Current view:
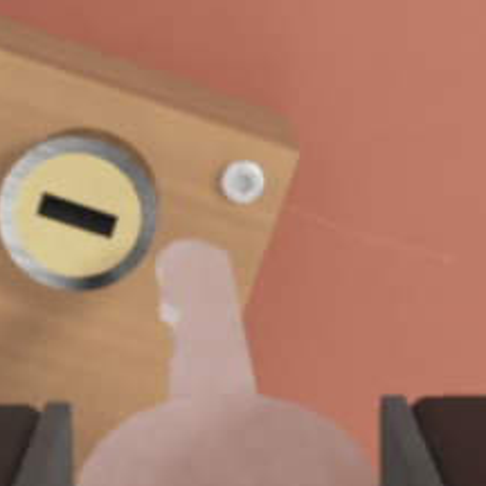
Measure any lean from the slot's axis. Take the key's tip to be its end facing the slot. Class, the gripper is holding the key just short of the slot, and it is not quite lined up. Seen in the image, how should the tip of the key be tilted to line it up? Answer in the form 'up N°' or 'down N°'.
down 20°

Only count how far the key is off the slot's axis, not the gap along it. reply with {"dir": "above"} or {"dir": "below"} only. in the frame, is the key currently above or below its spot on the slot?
{"dir": "below"}

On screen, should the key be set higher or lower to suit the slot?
higher

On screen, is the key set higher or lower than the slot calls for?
lower

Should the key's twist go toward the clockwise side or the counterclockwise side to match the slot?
clockwise

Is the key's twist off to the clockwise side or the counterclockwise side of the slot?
counterclockwise

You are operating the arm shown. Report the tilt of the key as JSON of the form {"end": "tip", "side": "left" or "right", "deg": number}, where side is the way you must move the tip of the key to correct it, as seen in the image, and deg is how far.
{"end": "tip", "side": "right", "deg": 7}

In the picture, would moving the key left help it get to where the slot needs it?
Yes
